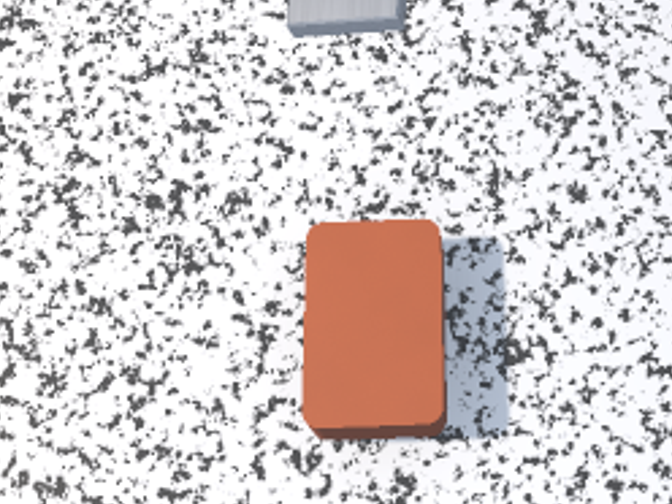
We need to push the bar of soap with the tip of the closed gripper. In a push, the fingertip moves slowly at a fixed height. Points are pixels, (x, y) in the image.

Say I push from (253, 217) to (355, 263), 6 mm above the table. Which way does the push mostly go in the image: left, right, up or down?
right

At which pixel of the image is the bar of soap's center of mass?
(376, 328)

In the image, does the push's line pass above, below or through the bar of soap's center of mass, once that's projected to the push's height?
Above it

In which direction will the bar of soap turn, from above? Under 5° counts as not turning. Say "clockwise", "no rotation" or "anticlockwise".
clockwise
